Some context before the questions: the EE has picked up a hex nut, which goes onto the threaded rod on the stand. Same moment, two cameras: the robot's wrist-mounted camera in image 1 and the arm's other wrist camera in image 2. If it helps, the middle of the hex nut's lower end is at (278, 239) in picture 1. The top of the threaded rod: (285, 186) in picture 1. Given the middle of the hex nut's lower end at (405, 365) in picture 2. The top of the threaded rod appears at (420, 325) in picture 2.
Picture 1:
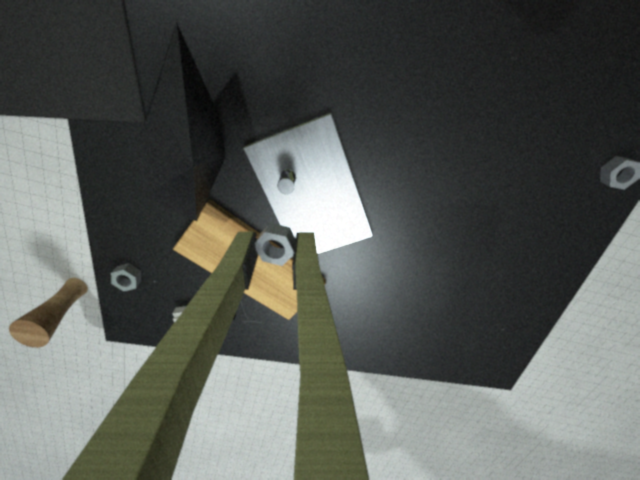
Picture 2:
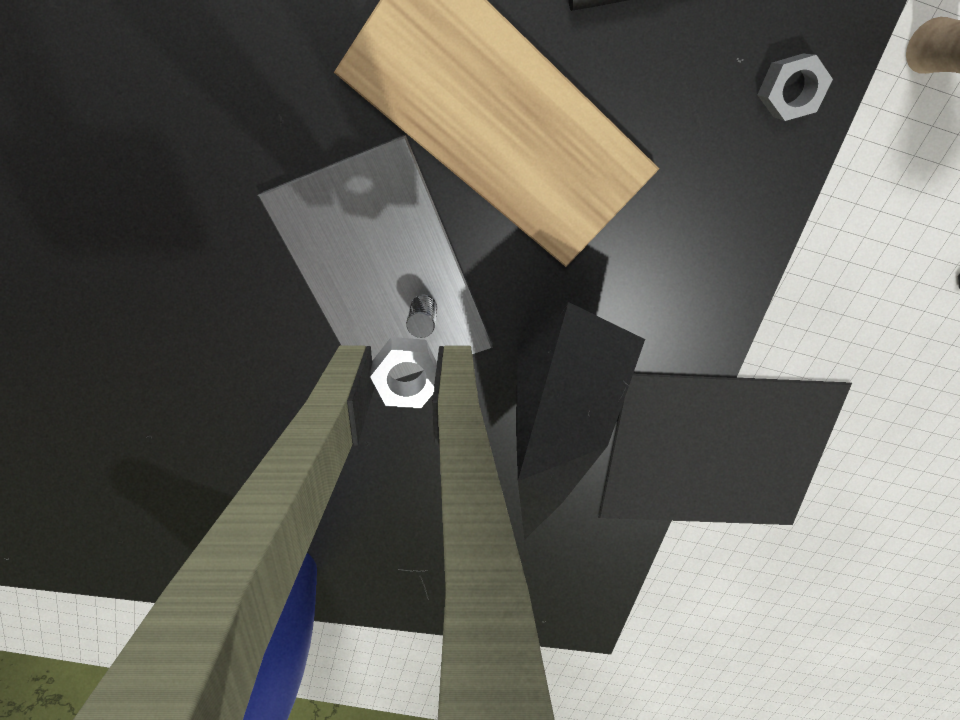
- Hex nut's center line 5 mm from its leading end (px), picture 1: (275, 245)
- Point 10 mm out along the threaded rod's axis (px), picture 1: (284, 193)
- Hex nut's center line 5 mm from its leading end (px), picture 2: (406, 373)
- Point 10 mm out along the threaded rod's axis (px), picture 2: (417, 339)
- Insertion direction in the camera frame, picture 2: [0.00, -0.49, 0.87]
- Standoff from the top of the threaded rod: 42.7 mm
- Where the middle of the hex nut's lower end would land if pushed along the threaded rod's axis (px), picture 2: (419, 300)
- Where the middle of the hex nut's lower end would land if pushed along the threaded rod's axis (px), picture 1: (286, 202)
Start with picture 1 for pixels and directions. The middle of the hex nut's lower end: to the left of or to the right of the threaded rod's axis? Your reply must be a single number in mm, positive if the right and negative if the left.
2.1
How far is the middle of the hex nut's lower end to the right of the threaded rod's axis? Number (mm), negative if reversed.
2.1
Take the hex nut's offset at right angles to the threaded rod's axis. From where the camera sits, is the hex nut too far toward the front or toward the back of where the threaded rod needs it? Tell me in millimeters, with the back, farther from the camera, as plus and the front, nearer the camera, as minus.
+9.0 mm
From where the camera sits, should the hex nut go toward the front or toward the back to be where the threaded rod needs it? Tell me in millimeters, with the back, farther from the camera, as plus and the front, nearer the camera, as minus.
-9.0 mm
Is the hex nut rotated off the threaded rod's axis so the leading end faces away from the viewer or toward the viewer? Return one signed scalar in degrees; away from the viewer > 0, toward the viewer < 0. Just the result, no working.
-6
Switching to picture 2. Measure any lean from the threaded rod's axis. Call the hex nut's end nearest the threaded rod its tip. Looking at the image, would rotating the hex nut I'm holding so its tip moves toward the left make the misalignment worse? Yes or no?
Yes
